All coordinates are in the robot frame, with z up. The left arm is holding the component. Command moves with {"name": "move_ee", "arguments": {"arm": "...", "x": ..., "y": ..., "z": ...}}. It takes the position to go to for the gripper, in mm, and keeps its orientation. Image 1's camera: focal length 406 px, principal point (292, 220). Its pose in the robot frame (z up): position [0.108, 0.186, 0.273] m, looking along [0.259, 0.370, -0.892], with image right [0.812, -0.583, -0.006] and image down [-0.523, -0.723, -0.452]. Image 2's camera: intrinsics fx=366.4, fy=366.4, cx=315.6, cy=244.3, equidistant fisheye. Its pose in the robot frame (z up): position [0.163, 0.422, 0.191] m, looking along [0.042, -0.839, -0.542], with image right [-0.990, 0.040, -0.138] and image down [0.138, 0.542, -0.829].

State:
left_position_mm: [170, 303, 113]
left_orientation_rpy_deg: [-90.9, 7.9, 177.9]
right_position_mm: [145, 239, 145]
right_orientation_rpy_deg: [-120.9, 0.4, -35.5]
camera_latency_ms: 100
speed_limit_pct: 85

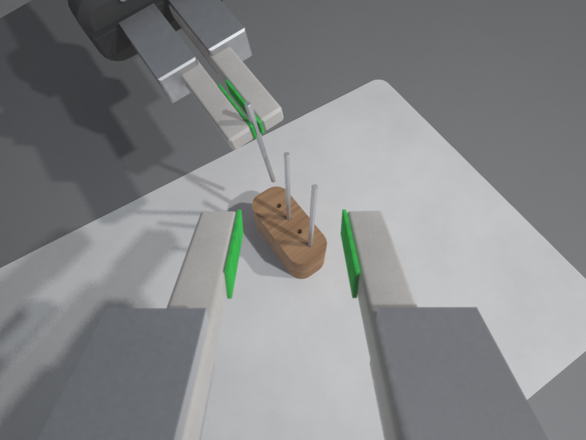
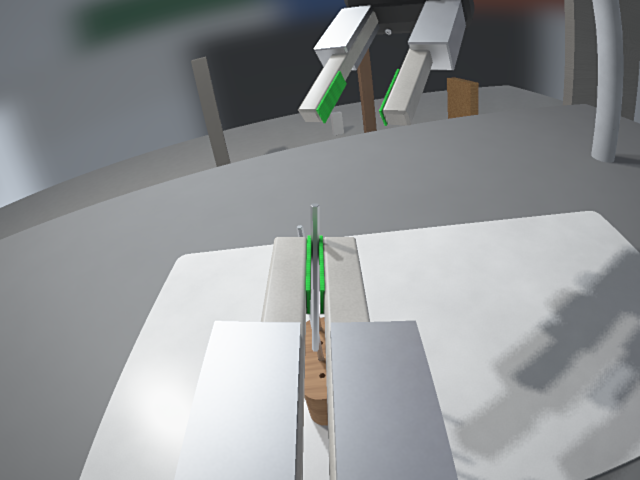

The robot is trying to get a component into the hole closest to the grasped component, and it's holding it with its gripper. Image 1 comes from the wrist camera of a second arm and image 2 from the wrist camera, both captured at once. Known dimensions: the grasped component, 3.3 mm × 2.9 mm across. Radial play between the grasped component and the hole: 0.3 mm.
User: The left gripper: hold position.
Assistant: {"name": "move_ee", "arguments": {"arm": "left", "x": 170, "y": 303, "z": 113}}
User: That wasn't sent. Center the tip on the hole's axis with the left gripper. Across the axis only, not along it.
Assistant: {"name": "move_ee", "arguments": {"arm": "left", "x": 170, "y": 299, "z": 113}}
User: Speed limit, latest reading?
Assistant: 85%
